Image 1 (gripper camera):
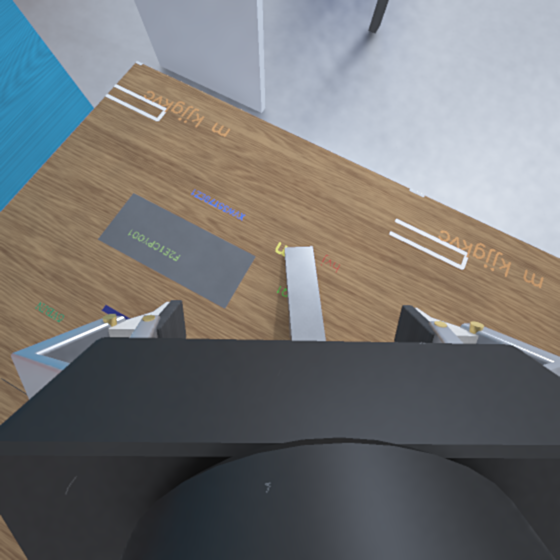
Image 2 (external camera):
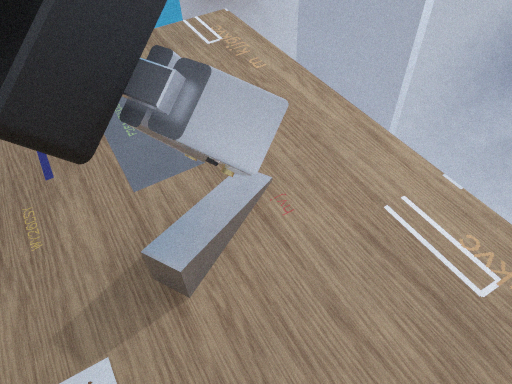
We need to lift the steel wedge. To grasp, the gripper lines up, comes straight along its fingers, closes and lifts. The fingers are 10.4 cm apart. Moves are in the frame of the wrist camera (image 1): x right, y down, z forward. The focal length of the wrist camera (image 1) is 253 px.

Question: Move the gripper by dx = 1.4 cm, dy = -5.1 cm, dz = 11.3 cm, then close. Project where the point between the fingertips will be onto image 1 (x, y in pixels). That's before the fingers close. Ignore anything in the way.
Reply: (301, 246)

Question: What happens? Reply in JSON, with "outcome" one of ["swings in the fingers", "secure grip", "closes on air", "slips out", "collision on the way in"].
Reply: {"outcome": "closes on air"}

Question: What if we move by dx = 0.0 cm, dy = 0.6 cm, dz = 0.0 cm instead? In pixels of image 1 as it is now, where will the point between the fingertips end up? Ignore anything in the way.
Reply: (292, 334)

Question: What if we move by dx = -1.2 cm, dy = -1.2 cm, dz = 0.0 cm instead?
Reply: (268, 296)

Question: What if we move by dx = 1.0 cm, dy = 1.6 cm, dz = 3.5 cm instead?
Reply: (305, 337)

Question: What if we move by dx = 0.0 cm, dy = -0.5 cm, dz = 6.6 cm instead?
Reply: (288, 299)
